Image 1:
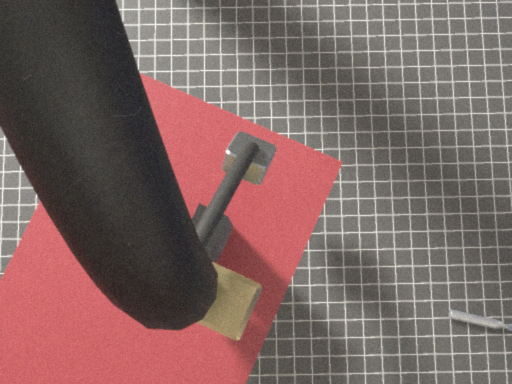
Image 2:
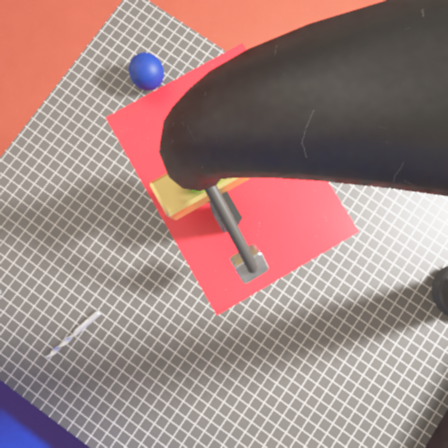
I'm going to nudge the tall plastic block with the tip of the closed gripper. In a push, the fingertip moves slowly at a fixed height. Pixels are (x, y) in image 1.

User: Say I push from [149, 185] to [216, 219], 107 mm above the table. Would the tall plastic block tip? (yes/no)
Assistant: yes
